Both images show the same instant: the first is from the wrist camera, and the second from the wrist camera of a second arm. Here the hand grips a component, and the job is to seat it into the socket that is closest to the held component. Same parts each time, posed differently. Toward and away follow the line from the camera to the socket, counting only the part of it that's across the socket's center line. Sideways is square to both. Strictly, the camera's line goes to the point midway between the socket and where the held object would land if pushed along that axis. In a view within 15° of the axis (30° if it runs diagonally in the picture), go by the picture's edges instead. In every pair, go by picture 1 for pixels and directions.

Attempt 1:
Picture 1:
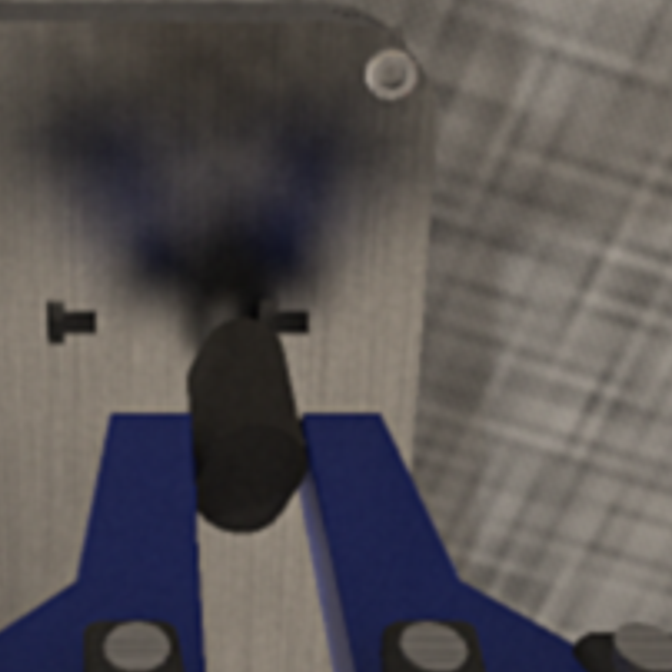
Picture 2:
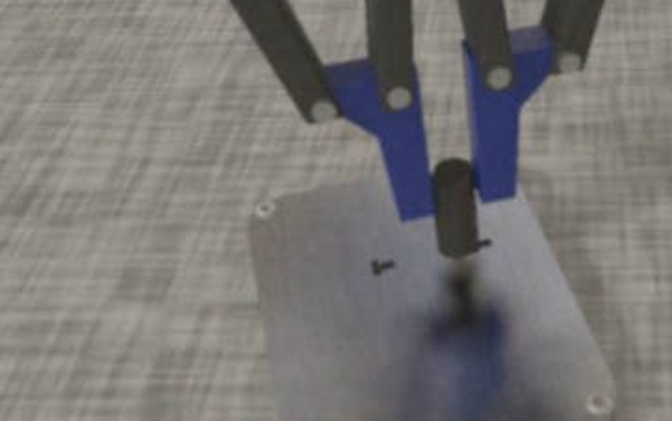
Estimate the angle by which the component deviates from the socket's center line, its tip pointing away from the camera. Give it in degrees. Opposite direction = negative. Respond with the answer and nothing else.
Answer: 0.0
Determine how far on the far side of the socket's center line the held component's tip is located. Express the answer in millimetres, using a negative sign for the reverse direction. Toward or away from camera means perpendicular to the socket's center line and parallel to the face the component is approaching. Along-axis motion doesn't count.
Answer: 2
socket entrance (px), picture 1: (284, 322)
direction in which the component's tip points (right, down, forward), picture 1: [0.00, -0.31, 0.95]

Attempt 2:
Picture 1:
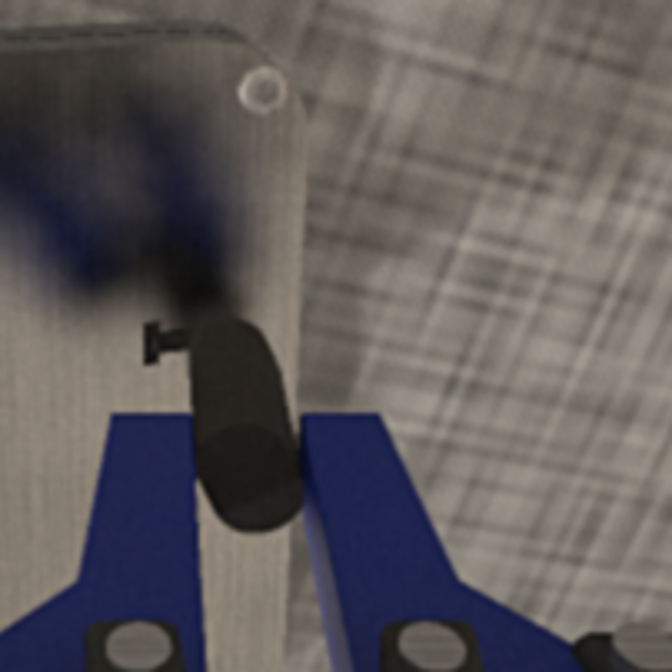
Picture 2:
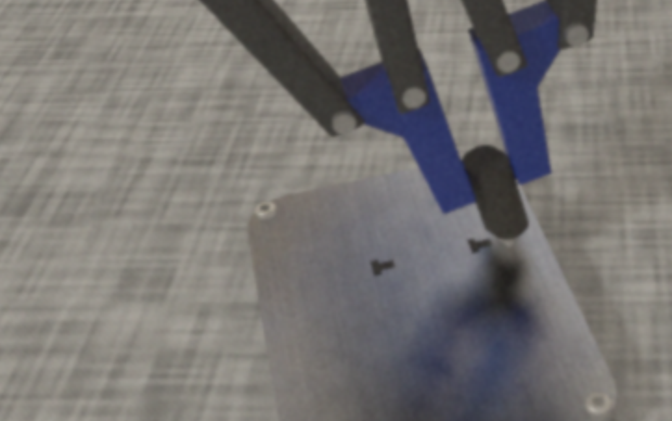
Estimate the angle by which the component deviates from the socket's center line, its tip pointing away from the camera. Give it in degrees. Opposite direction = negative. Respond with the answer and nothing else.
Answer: 4.9
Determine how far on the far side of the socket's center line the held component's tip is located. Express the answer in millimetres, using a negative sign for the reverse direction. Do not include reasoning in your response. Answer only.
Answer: 4
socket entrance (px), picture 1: (167, 341)
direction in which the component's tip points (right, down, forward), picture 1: [0.00, -0.31, 0.95]

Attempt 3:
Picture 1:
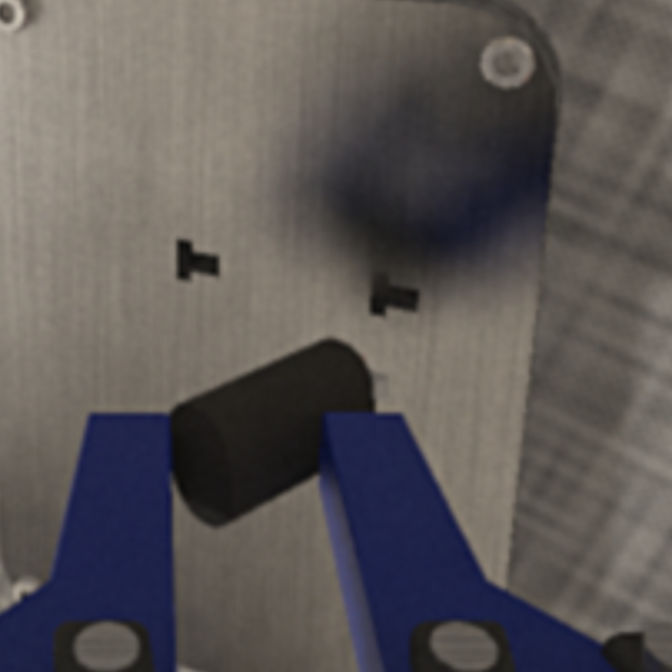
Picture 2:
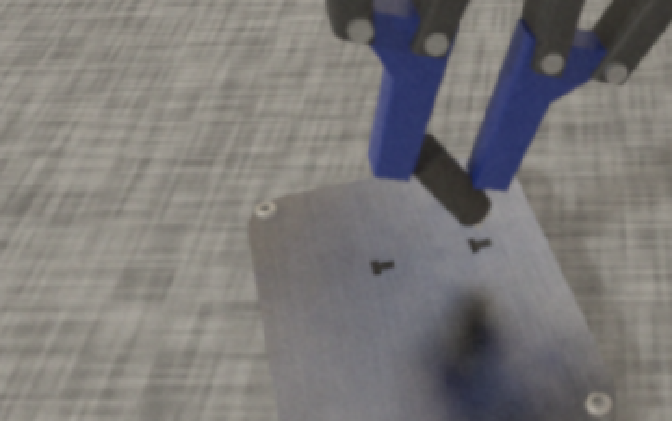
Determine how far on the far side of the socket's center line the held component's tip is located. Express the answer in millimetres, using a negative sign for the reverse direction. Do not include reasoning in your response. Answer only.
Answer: 4
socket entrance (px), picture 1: (394, 297)
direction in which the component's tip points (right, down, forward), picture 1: [0.78, -0.19, 0.60]

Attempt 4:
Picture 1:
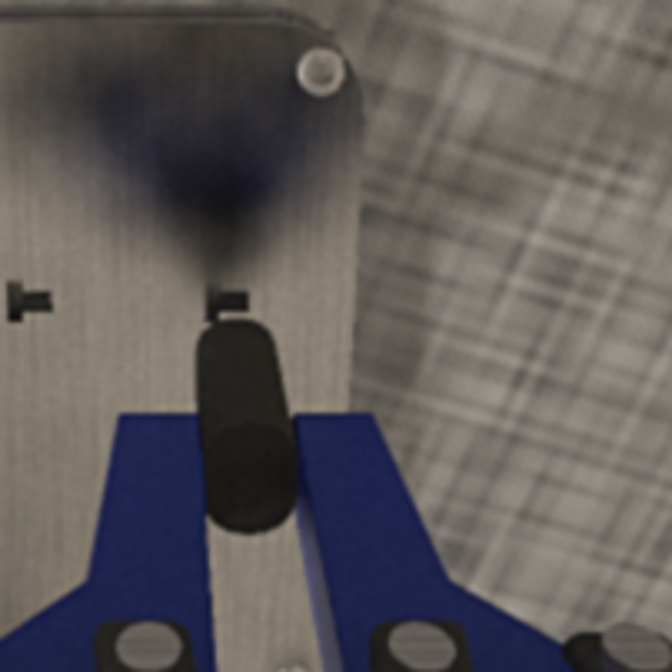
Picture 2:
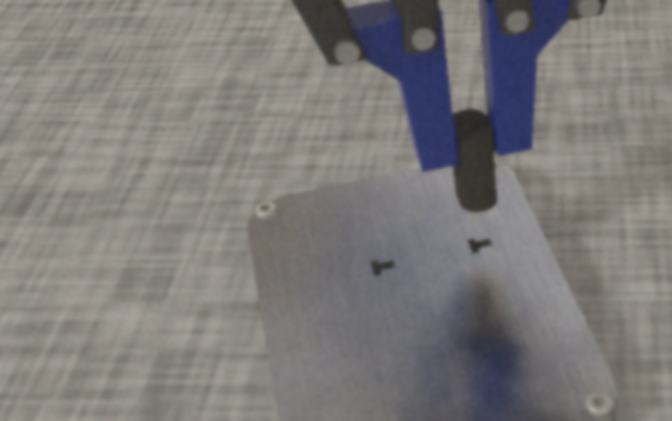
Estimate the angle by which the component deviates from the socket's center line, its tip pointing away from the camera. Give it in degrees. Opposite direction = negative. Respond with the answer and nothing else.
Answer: 0.0
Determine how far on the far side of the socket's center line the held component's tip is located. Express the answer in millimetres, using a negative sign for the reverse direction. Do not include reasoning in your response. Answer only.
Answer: 0
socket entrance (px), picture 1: (226, 302)
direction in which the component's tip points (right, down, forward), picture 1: [0.00, -0.31, 0.95]

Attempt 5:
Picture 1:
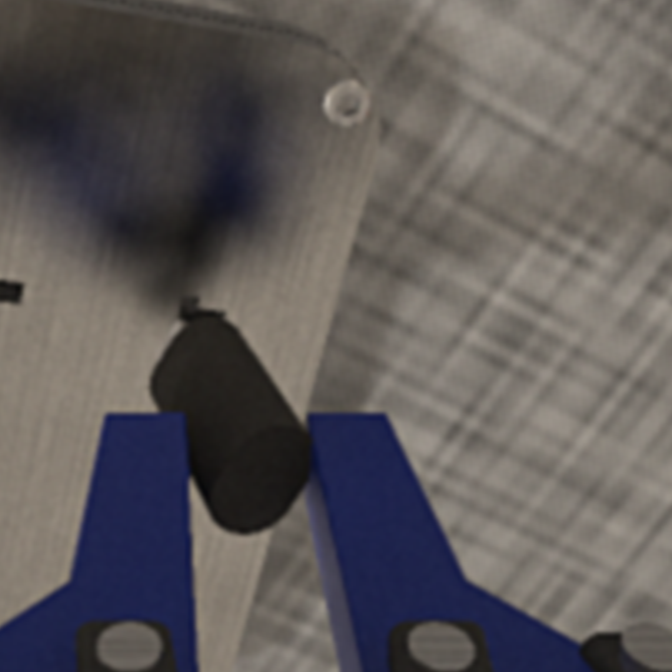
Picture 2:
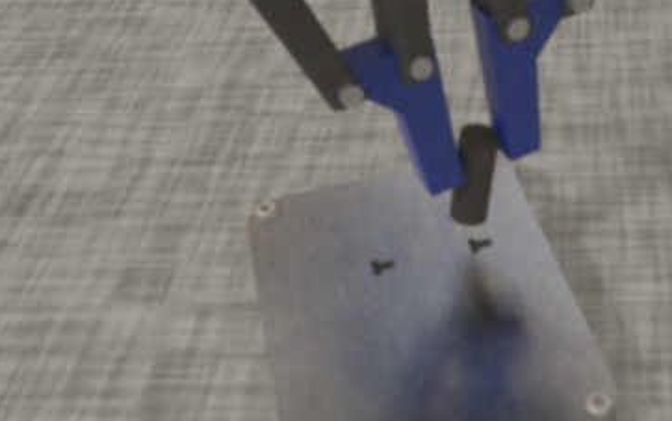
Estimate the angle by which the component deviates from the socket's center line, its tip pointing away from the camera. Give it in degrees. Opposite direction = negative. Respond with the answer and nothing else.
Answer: -4.0
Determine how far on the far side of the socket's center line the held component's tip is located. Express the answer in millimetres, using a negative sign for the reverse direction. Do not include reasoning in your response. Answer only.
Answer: -1
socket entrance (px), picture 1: (201, 319)
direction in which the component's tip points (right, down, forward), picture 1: [-0.28, -0.33, 0.90]

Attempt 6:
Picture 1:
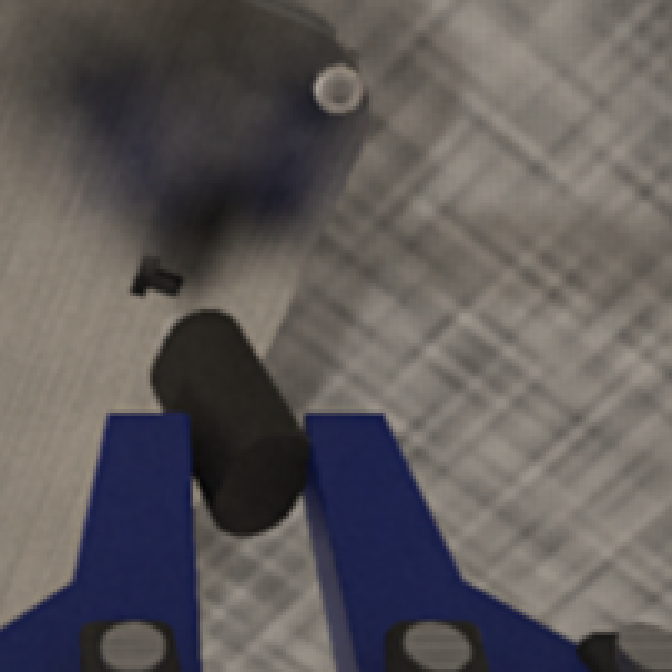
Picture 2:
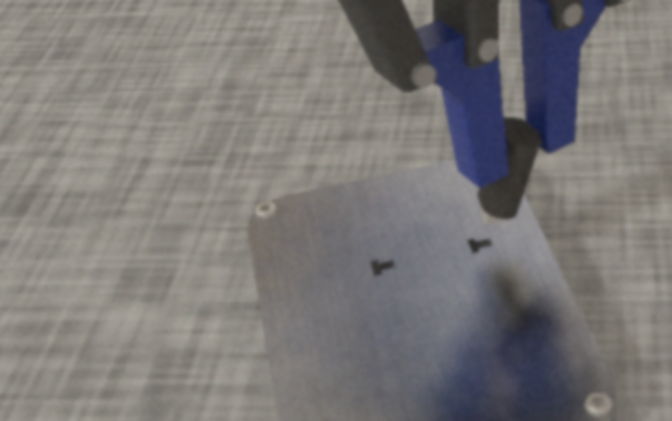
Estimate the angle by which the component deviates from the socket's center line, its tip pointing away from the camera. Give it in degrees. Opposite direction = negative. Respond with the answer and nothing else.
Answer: -6.6
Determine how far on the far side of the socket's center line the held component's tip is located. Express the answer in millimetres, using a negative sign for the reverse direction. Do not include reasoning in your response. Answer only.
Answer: 2
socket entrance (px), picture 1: (158, 280)
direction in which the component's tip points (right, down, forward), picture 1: [-0.29, -0.42, 0.86]
